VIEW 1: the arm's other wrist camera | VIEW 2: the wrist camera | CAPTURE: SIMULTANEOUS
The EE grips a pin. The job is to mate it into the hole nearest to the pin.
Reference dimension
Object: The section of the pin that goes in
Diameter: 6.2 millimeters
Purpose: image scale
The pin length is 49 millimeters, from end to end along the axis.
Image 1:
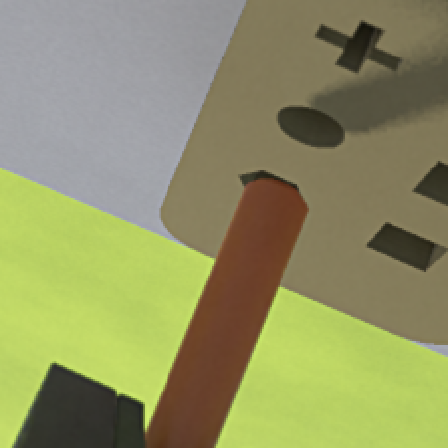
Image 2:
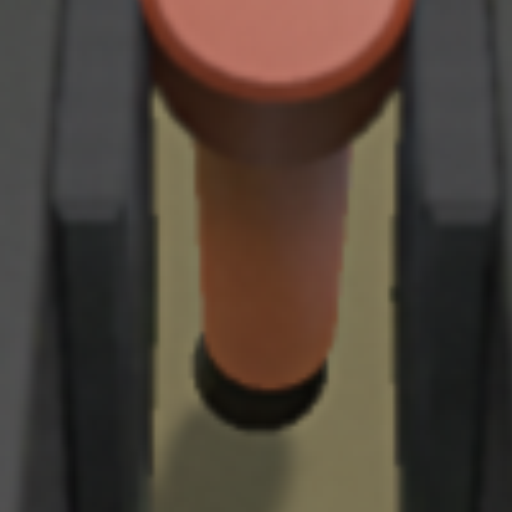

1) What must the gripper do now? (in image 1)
It's lined up and straight, so guide it straight in.
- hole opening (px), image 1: (310, 127)
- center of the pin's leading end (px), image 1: (279, 193)
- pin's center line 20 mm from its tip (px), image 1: (200, 389)
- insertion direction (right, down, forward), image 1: [0.36, -0.90, 0.26]
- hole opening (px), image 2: (260, 365)
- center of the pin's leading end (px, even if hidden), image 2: (269, 327)
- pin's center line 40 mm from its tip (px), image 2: (275, 50)
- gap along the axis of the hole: 7.2 mm
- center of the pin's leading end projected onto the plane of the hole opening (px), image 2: (269, 359)
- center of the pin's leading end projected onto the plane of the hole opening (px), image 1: (305, 126)
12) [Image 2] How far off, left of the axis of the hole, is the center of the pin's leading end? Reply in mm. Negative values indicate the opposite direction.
-0.4
